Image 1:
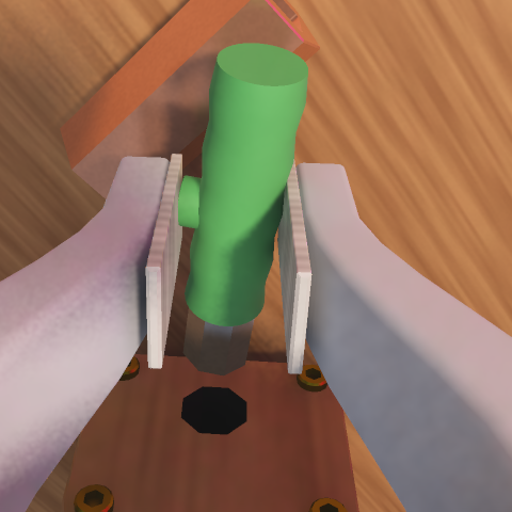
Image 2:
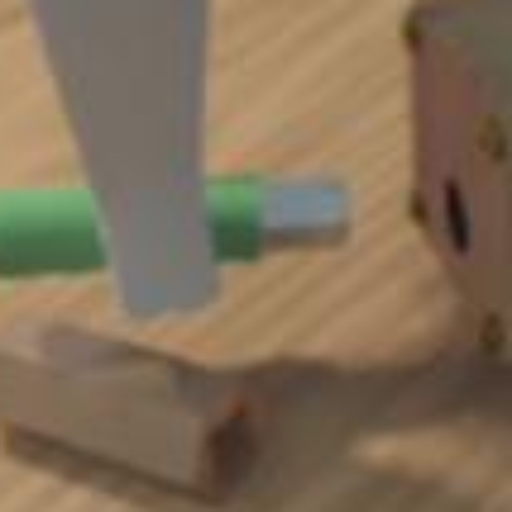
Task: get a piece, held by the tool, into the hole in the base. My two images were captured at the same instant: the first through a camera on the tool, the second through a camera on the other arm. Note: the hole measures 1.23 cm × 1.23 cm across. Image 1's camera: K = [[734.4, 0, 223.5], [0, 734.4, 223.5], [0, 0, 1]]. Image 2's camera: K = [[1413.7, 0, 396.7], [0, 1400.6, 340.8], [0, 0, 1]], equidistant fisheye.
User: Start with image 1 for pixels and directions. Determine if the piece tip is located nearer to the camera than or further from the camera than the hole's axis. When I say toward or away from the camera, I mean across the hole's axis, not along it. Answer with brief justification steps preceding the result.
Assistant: Image 1: leading end at (215, 351), hole at (214, 409)
Image 2: leading end at (342, 213), hole at (456, 216)
Let g be the gap along the axis, d the offset away from image 1's camera, and s the offset to the right in image 1
s ≈ -0.4 mm
In image 1 it looks 9.6 mm out along the axis: 0.71 g + 0.7 d = 9.6
In image 2 it looks -3.5 mm across the axis (down is positive): 0.84 d - 0.55 s = -3.5
Solving: g = 17.9 mm, d = -4.4 mm
Answer: nearer
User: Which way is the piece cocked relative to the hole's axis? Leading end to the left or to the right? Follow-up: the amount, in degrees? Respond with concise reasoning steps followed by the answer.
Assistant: Leading end at (215, 351)
50 mm back along its center line: (258, 86)
If it were straight, that would be at (232, 69)
The difference has a component of 26.8 px to the right
At about 7.42 px/mm, that's 26.8 / 7.42 = 3.6 mm
Its rear end leans asin(3.6 / 50) = 4° that way, so its leading end points to the left
Answer: 4 deg left
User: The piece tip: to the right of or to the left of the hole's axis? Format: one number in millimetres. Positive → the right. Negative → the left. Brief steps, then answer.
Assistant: Leading end at (215, 351), hole at (214, 409)
Gap along the axis ≈ 17.9 mm
Pushed straight in, it lands at (211, 427)
Its miss has a component of 2.3 px to the left
Scale that way ≈ 5.36 px/mm
Offset = 2.3 / 5.36 = 0.4 mm
Answer: -0.4
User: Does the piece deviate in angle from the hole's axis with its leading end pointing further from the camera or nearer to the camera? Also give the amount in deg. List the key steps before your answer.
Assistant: If it were straight, the piece would be seen about 50° from end-on
It's seen about 44° from end-on
Its rear end leans 50 - 44 = 6° nearer to the camera, so its leading end points further from the camera
Answer: 6 deg further
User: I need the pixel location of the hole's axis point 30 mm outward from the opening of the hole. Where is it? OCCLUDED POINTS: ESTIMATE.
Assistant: (222, 278)
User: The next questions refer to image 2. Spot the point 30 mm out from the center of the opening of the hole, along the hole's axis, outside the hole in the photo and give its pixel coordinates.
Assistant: (265, 251)
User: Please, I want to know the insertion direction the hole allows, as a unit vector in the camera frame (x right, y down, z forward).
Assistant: [0.96, -0.19, 0.20]
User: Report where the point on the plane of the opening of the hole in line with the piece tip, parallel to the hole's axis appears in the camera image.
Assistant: (456, 193)
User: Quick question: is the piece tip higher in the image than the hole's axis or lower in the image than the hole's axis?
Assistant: higher
